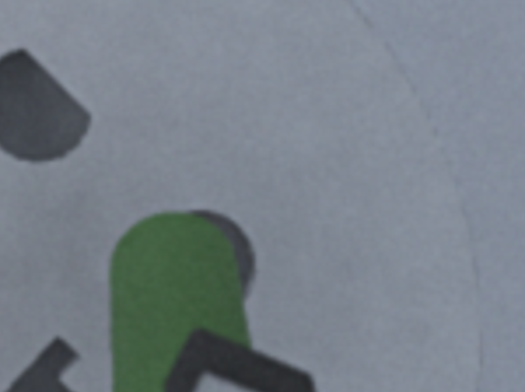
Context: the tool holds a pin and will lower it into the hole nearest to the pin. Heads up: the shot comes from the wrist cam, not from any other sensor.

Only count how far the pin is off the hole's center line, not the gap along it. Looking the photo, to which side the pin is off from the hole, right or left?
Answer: Left

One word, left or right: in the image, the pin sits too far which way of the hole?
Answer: left

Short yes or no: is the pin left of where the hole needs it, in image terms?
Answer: Yes

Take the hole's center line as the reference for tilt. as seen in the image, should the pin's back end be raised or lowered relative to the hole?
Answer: it should be raised.

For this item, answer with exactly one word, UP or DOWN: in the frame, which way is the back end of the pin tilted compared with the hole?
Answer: DOWN

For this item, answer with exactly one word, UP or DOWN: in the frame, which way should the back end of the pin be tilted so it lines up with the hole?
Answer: UP

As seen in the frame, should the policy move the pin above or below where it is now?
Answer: Below
